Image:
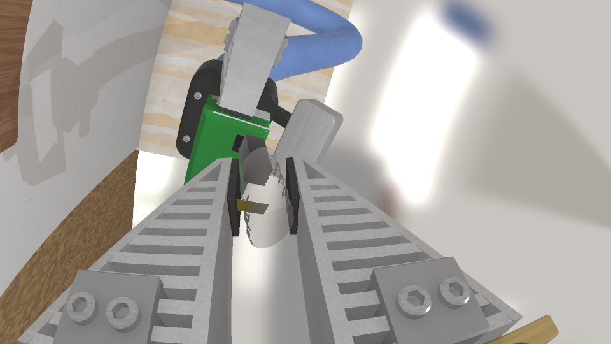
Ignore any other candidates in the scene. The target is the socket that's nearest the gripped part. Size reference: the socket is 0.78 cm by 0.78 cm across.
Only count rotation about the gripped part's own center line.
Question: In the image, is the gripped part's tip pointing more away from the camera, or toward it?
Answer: Away
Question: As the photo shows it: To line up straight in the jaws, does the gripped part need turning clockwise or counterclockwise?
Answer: Counterclockwise
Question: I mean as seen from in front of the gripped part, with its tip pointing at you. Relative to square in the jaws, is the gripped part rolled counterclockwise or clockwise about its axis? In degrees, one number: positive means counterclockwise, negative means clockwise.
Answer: 24
